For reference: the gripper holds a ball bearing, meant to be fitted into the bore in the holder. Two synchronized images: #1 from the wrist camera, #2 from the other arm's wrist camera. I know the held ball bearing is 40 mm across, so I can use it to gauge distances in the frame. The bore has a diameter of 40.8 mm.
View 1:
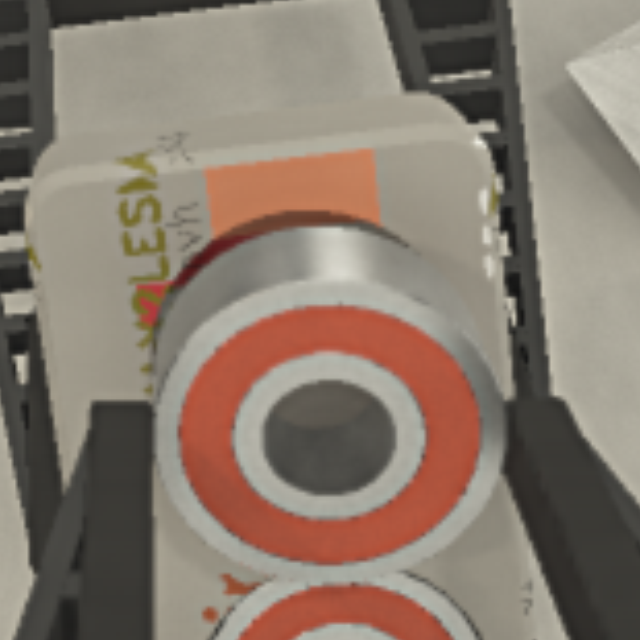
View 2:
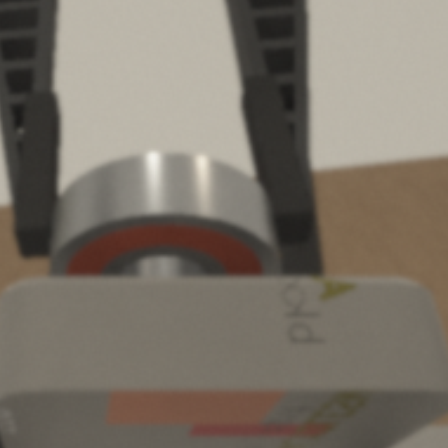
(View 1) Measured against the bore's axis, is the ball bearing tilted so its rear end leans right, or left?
Left
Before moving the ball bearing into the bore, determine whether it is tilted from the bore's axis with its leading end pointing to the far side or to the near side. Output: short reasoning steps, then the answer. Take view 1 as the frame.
If it were straight, the ball bearing would be seen about 29° from end-on
It's seen about 34° from end-on
Its rear end leans 34 - 29 = 5° to the far side, so its leading end points to the near side
So: Near side
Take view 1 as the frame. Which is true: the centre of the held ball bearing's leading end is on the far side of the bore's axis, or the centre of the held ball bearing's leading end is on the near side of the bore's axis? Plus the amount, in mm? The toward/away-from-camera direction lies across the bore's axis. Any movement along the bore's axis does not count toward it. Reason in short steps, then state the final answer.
View 1: leading end at [317, 374], bore at [305, 357]
View 2: leading end at [162, 280], bore at [168, 346]
Let g be the gap along the axis, d the offset away from view 1's camera, and s the offset to the right in view 1
s ≈ 0.9 mm
In view 1 it looks 2.2 mm out along the axis: 0.47 g + 0.88 d = 2.2
In view 2 it looks 11.2 mm out along the axis: 0.94 g - 0.32 d + 0.09 s = 11.2
Solving: g = 10.7 mm, d = -3.2 mm
So: Near side, 3.2 mm
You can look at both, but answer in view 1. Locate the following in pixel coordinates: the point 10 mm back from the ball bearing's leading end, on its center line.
[326, 425]
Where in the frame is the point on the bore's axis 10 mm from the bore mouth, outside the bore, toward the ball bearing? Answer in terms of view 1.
[315, 396]
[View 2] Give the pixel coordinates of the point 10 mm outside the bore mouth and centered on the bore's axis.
[163, 291]
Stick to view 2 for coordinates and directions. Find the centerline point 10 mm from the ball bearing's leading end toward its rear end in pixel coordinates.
[160, 232]
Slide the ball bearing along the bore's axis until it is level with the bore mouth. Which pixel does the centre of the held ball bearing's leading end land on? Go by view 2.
[167, 339]
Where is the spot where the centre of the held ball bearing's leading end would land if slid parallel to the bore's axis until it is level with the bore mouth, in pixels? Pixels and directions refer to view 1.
[306, 334]
